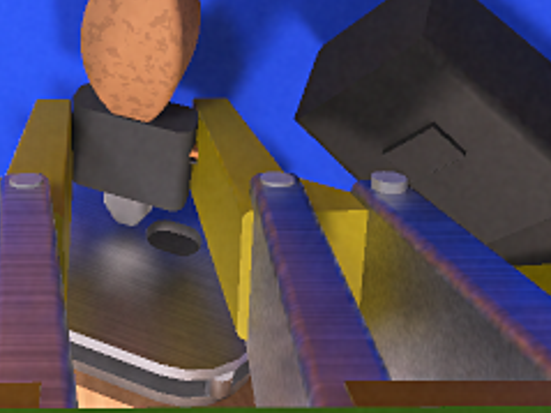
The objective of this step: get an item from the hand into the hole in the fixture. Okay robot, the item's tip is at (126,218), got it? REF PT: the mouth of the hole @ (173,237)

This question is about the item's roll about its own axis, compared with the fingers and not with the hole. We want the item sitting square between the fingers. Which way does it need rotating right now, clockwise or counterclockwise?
It needs rotating counterclockwise, by 21°.
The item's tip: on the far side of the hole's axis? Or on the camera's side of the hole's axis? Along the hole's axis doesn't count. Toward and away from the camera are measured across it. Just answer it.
Far side
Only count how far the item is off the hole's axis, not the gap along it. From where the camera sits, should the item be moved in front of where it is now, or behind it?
in front
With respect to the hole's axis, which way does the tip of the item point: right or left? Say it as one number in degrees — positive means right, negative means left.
-1
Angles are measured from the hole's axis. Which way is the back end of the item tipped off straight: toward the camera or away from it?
The back end is tipped away from the camera.
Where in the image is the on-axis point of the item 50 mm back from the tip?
(142,11)
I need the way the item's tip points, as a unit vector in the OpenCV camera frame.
[-0.03, 0.80, 0.60]
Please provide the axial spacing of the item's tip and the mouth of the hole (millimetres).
3 mm
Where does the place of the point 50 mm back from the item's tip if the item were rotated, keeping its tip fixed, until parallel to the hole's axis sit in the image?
(134,22)
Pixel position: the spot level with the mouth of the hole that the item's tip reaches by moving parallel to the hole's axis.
(126,227)
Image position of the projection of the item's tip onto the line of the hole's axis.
(174,228)
